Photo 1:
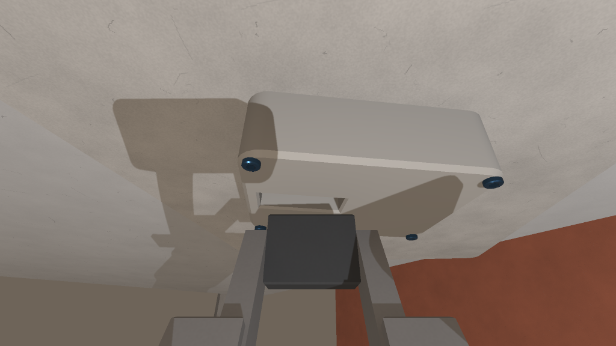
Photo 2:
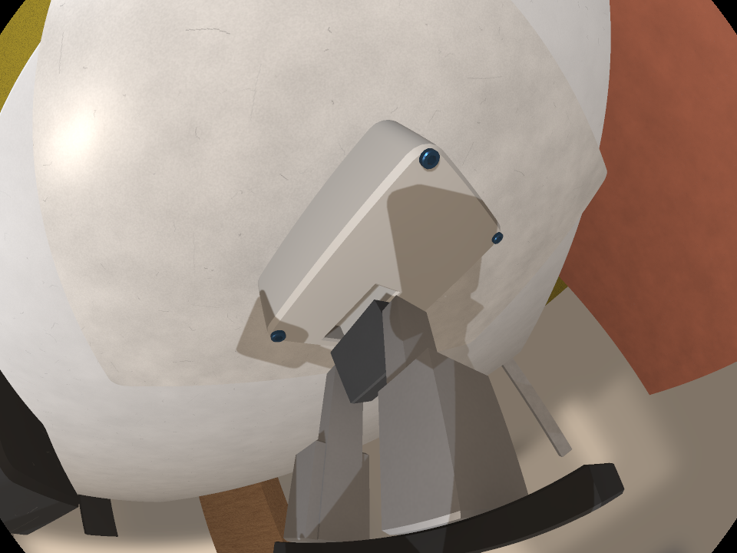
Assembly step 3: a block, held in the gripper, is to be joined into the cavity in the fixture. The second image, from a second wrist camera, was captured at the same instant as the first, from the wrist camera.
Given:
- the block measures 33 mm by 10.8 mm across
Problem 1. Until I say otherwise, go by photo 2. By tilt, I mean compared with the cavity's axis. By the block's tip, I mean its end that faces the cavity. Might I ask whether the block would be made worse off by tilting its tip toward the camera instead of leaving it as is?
No

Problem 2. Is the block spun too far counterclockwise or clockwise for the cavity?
Counterclockwise

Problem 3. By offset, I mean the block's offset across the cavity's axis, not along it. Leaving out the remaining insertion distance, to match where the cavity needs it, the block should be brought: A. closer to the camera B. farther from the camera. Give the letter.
B

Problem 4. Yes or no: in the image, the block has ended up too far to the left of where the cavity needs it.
Yes

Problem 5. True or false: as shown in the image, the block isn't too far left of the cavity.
False

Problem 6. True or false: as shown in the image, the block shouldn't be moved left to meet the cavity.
True
